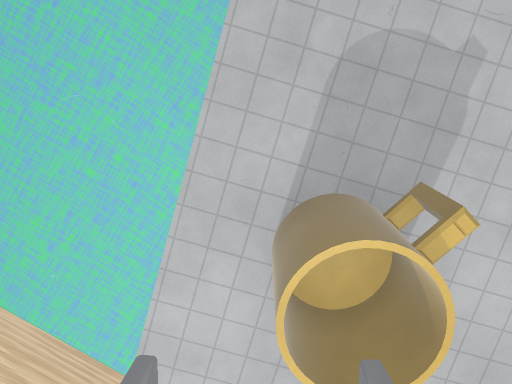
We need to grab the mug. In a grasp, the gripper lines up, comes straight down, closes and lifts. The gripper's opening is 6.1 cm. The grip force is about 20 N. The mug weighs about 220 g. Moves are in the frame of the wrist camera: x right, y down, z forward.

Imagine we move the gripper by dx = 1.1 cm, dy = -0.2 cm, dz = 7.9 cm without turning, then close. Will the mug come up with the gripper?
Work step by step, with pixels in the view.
Open fingertips: (215, 307) and (345, 310)
Their height above the table: 7.5 cm
Way in: clear.
The fingers overlap it by 1.7 cm from their tips.
Width at the pads: 0.4 cm
Once gripped, the pads press on it head-on.
Weight: about 220 g
Center of mass: (353, 271), 4.1 cm horizontally from the middle of where it's gripped
The pads can hold that.
Answer: Yes

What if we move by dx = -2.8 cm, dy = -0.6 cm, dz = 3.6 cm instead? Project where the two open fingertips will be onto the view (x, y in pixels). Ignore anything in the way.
(103, 325) and (263, 327)

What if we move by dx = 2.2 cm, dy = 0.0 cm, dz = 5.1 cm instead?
(237, 329) and (385, 332)

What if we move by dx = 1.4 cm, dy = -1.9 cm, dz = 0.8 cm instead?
(206, 307) and (395, 310)

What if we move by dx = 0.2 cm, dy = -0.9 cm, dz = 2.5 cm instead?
(179, 326) and (350, 329)
